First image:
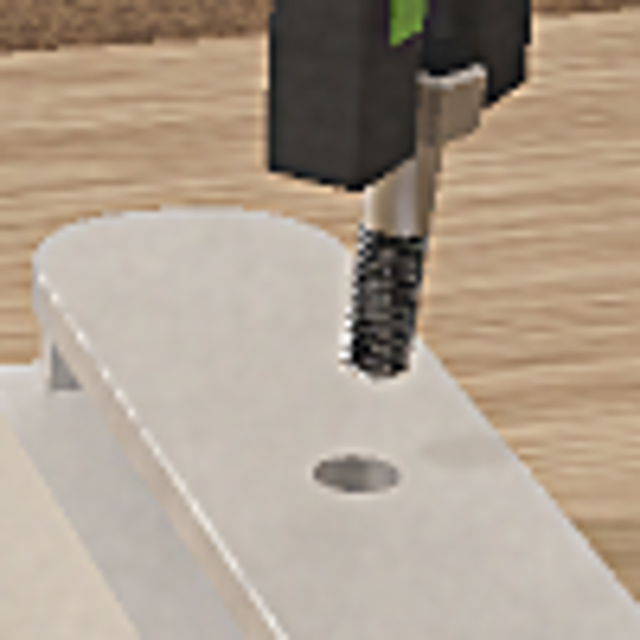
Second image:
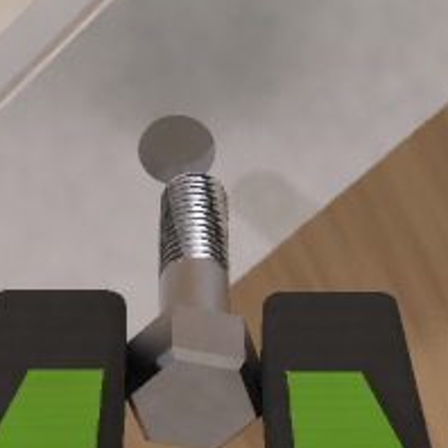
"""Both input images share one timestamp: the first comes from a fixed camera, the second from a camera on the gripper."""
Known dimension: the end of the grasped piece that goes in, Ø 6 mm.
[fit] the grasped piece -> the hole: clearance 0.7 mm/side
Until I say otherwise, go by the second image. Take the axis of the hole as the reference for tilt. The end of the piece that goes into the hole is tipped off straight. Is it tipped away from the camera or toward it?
toward
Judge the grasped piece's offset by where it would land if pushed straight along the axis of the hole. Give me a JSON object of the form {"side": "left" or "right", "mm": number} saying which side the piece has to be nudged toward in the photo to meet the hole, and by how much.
{"side": "left", "mm": 1.6}
